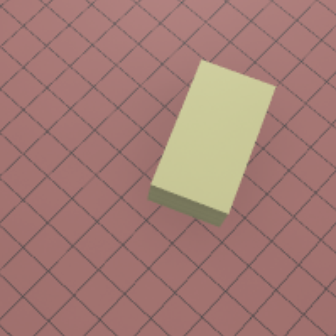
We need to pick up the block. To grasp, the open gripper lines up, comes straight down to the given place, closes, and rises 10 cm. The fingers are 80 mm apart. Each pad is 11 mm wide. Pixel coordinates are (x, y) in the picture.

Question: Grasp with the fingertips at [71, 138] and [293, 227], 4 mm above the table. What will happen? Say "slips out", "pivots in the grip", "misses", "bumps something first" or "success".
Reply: success
